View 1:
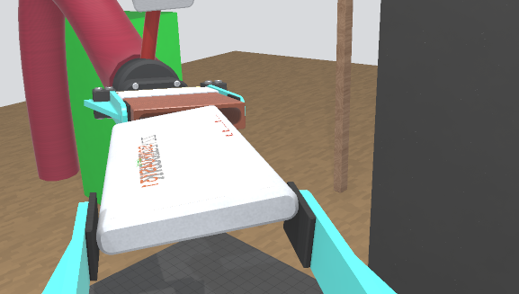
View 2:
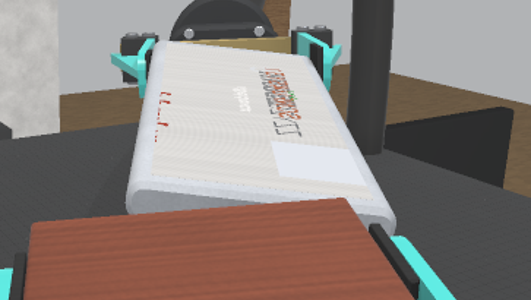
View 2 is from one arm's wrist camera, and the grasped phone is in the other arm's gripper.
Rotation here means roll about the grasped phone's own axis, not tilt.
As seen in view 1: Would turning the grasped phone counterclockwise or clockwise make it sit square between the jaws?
clockwise
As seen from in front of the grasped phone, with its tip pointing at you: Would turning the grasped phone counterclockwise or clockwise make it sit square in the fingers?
counterclockwise
